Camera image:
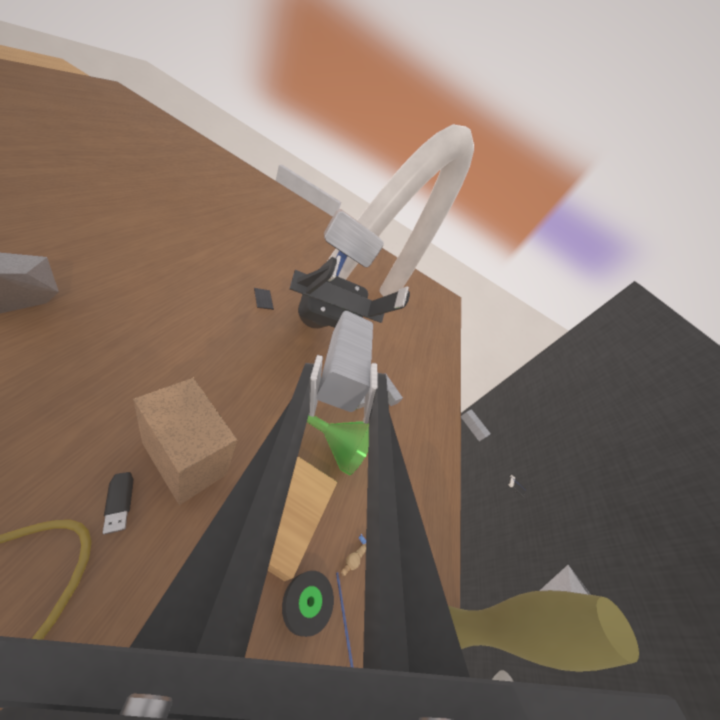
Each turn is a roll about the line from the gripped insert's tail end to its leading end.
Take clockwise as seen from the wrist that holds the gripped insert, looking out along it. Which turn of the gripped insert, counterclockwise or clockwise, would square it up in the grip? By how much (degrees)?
counterclockwise, 18 deg

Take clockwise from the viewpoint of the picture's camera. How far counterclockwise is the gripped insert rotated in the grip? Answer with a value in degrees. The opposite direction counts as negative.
-18

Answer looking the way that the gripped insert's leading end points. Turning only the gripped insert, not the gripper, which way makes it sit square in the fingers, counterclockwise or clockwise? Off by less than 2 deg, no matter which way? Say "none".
counterclockwise
